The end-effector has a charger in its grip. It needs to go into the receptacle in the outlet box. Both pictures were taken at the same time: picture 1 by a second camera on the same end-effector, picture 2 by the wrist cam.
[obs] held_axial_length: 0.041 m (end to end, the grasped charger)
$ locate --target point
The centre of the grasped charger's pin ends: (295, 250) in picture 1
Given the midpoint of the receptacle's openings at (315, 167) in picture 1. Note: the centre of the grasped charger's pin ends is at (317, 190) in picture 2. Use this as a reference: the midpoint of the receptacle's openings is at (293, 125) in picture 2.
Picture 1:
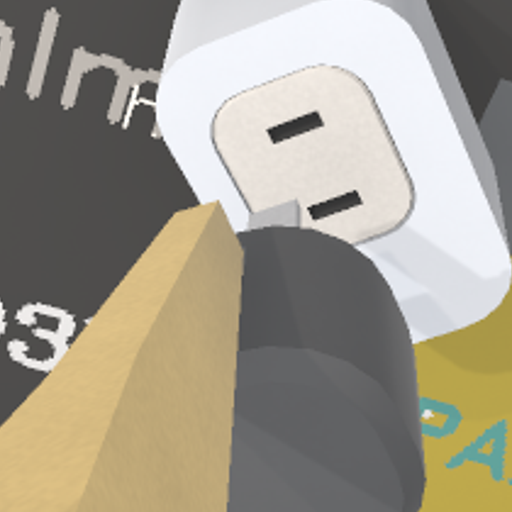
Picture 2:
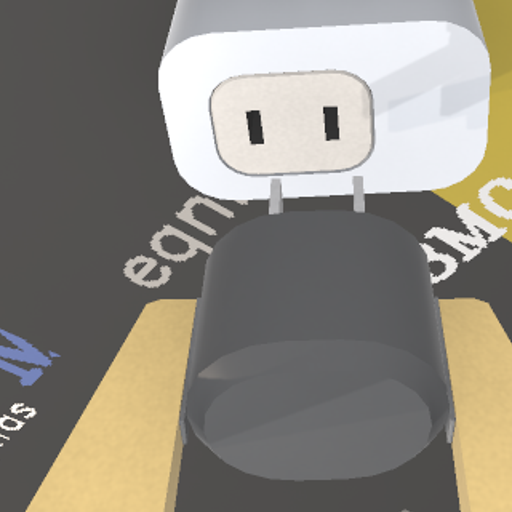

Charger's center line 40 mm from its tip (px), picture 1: (288, 474)
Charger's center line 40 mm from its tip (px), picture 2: (317, 418)
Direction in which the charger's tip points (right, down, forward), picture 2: [-0.01, -0.55, 0.83]
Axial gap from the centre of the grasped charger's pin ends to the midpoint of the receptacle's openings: 11 mm
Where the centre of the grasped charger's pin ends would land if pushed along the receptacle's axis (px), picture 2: (317, 143)
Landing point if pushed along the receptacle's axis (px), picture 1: (297, 200)

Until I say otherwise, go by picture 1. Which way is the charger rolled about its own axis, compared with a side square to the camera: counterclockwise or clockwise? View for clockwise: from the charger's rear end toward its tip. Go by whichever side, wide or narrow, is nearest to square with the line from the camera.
Counterclockwise

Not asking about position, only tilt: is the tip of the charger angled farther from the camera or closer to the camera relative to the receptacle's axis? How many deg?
0°

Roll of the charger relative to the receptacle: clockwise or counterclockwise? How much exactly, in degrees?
Clockwise, 2°

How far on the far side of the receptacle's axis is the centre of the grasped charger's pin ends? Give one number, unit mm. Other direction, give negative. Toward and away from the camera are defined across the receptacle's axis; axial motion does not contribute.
5

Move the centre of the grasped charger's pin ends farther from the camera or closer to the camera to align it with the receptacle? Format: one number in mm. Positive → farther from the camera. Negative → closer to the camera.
-5

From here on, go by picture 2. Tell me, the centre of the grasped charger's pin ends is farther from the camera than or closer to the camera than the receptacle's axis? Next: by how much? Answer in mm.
Farther, 4 mm

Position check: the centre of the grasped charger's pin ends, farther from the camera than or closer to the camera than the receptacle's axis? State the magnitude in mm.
Farther, 4 mm
